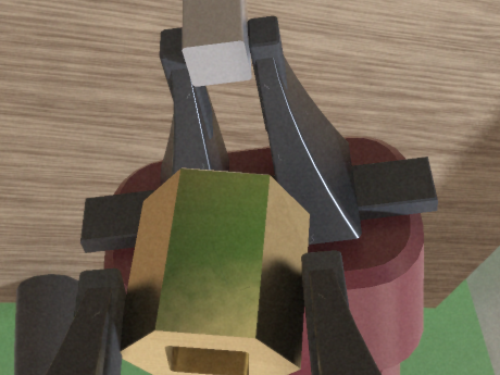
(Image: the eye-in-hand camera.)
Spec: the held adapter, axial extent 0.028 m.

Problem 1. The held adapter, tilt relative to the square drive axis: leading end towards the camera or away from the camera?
towards

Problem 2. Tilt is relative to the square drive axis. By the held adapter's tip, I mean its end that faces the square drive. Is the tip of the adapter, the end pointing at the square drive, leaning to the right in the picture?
Yes

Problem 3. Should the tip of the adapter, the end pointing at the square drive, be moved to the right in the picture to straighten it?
No

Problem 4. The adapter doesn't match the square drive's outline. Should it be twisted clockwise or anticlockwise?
anticlockwise

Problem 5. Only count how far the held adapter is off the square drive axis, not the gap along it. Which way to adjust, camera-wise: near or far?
Far.

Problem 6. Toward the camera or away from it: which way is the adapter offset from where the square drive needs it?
Toward

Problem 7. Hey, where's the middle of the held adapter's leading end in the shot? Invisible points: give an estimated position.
(226, 206)

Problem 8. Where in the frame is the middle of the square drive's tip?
(217, 64)

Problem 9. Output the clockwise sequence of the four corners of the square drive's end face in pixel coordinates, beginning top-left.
(181, 48), (243, 40), (252, 79), (193, 87)

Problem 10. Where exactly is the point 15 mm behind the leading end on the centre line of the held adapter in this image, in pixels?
(217, 285)

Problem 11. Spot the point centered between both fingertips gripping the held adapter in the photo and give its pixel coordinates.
(213, 276)

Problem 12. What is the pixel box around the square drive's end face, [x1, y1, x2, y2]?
[181, 40, 252, 87]

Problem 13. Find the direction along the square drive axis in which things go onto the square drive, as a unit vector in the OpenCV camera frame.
[-0.08, -0.78, 0.63]

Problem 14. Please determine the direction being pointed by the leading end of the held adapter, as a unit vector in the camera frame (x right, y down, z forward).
[0.06, -0.81, 0.58]

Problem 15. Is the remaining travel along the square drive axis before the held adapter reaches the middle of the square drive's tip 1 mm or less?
no

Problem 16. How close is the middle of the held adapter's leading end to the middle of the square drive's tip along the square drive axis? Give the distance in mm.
36 mm

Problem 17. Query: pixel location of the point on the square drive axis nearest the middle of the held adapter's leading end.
(222, 215)

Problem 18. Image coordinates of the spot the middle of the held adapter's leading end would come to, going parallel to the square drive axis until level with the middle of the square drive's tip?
(221, 54)

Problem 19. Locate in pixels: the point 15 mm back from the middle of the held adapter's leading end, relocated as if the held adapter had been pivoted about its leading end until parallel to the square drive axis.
(229, 283)
